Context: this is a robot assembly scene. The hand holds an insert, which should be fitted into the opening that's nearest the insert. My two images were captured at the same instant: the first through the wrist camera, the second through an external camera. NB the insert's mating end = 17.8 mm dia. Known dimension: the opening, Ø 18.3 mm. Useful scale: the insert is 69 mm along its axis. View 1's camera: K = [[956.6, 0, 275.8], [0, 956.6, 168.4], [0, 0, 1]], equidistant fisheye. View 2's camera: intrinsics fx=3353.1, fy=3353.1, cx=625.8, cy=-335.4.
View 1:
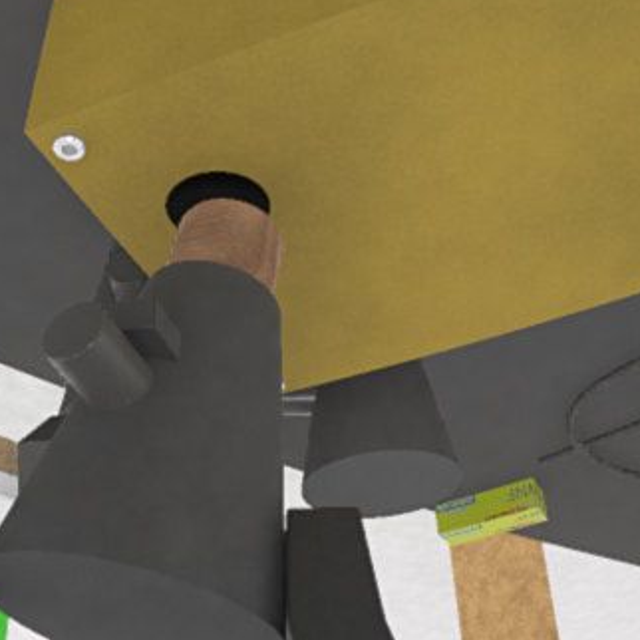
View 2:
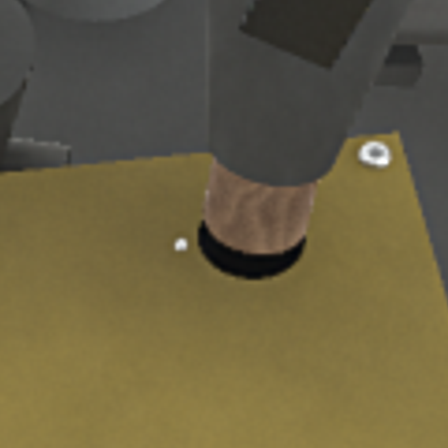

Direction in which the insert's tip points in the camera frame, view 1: [0.16, -0.66, 0.73]
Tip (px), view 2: (254, 221)
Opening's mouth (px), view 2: (251, 238)
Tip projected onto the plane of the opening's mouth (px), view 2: (251, 249)
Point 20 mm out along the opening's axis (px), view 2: (260, 157)
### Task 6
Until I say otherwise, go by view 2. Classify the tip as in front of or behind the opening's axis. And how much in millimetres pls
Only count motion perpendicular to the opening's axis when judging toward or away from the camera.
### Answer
2 mm in front
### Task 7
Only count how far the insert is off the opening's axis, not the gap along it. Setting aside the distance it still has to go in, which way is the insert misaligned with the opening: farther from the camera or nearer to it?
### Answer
Nearer
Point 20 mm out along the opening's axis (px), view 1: (217, 300)
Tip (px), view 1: (231, 235)
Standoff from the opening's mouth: 7 mm
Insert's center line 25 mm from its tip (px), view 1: (199, 353)
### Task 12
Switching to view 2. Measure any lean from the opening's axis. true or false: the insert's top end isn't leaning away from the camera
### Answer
false
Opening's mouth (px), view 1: (217, 207)
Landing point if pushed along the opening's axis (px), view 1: (231, 205)
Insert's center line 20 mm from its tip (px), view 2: (275, 125)
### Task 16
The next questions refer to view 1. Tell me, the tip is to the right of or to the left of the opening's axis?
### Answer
Right
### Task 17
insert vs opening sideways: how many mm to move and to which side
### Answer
2 mm, left
